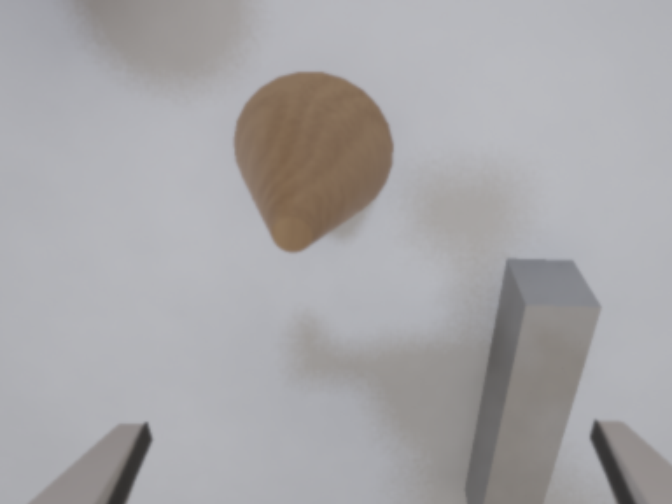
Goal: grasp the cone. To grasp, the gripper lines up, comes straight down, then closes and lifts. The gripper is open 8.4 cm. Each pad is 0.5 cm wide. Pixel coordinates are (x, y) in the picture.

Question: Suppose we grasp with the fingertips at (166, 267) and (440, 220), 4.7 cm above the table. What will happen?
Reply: A finger catches its edge, and pushes it aside.
